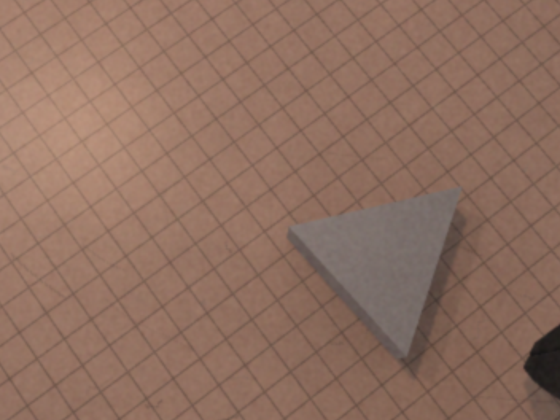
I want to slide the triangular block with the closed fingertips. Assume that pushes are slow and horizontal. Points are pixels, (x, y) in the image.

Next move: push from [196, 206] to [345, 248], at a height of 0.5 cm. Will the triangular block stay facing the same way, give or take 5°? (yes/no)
yes
